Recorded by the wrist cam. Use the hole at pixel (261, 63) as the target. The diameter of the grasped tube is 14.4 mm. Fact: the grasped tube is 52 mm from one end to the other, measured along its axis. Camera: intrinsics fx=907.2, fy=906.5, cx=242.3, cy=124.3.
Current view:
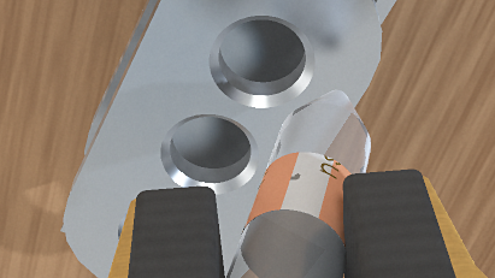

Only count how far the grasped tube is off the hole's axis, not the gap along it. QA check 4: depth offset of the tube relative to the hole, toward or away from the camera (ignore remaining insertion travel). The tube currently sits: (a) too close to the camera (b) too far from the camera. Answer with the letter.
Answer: b

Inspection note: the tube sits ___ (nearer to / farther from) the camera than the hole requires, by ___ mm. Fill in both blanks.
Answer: Farther from, 1.9 mm

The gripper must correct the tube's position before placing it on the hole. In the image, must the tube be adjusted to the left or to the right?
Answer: To the left

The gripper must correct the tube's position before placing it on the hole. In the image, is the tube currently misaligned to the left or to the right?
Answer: To the right

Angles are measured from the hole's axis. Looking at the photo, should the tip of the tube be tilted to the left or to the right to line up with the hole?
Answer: To the left.

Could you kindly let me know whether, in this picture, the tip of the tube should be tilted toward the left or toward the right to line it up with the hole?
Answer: The tip should be tilted toward the left.

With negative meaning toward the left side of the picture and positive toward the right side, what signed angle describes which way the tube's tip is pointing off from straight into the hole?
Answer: +12°
